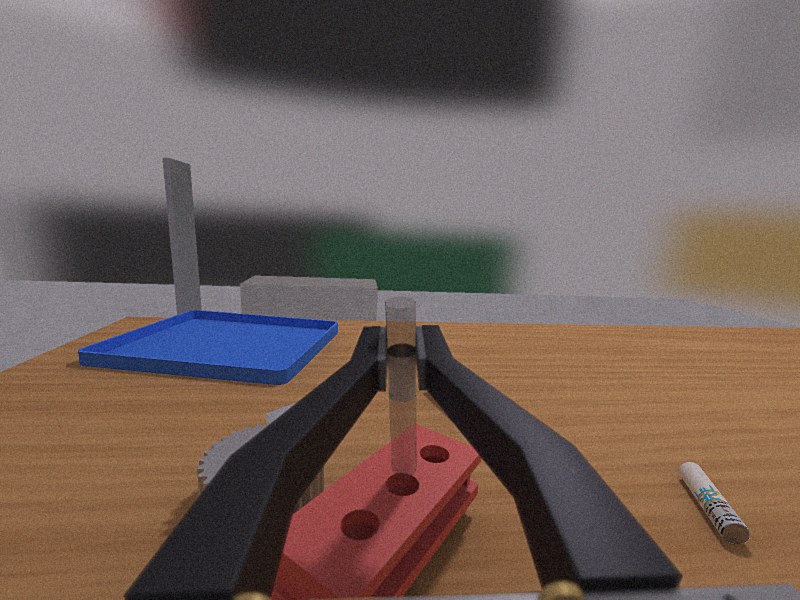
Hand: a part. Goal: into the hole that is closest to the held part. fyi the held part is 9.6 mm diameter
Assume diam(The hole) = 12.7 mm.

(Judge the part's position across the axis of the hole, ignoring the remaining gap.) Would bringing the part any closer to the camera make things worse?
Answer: No

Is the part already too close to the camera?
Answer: No

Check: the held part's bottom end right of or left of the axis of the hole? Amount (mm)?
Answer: 0 mm

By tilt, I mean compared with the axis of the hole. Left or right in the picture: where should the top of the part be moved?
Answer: Right

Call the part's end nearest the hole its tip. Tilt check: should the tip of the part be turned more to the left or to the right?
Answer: left

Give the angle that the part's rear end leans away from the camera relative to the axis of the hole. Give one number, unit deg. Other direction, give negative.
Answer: -10

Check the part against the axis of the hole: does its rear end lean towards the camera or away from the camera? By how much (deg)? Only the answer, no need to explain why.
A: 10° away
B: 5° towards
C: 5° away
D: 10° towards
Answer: D

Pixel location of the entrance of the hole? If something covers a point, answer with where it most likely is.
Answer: (402, 484)

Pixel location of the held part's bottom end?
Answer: (404, 468)

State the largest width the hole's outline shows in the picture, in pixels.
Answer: 34

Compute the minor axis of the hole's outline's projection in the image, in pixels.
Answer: 23

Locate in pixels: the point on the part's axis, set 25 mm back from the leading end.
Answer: (403, 415)

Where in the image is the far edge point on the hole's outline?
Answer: (403, 473)

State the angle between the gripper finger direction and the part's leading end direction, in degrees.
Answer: 90

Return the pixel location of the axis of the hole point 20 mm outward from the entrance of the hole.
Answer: (405, 436)

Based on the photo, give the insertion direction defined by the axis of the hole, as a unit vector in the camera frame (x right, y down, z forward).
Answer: [-0.05, 0.97, 0.24]

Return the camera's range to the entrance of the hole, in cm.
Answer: 15.7 cm

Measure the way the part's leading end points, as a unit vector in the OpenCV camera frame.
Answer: [0.01, 0.92, 0.39]

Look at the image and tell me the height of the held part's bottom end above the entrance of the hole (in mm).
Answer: 4

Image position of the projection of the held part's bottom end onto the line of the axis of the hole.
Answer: (403, 474)

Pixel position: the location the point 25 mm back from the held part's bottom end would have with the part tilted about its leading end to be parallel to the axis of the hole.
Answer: (407, 408)

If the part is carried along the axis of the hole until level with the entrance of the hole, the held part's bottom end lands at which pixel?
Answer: (403, 477)
